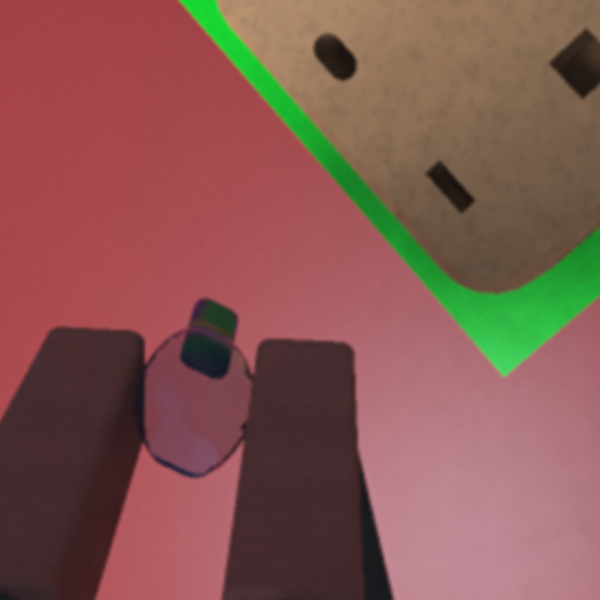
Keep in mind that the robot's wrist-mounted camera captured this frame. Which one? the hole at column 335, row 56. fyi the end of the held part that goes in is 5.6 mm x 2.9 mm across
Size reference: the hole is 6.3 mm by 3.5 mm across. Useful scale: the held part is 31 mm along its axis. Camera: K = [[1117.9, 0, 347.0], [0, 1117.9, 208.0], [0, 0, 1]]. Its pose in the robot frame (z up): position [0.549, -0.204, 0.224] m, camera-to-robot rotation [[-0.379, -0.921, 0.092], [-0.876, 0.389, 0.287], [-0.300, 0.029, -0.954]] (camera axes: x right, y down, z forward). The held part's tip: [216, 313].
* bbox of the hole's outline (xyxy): [313, 33, 357, 80]
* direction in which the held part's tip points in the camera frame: [-0.01, -0.33, 0.94]
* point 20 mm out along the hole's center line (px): [272, 36]
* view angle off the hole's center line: 19°
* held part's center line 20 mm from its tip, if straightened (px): [134, 336]
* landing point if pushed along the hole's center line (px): [223, 311]
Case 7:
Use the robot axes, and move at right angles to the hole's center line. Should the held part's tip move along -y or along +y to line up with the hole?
-y
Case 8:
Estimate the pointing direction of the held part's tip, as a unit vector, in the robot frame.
[0.40, 0.15, -0.90]
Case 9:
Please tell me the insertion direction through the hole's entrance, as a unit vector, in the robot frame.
[0.00, 0.00, -1.00]
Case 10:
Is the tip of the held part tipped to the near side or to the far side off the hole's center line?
far side
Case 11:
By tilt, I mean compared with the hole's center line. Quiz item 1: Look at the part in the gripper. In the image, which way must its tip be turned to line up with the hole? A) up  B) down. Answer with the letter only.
B
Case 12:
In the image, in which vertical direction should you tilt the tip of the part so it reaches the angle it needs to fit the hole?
Down
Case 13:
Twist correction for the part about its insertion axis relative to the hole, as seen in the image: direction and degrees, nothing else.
clockwise 16°
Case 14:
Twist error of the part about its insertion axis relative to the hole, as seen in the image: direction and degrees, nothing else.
counterclockwise 16°
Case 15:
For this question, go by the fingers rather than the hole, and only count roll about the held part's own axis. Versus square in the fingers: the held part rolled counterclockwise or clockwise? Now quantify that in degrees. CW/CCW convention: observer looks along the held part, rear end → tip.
26° clockwise
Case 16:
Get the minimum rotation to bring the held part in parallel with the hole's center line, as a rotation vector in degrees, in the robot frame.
[-9, 24, 0]
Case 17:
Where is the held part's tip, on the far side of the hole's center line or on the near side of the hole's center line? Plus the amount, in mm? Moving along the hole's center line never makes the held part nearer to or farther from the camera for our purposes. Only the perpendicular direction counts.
15.0 mm to the far side
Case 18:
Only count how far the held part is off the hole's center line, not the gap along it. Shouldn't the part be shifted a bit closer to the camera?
Yes
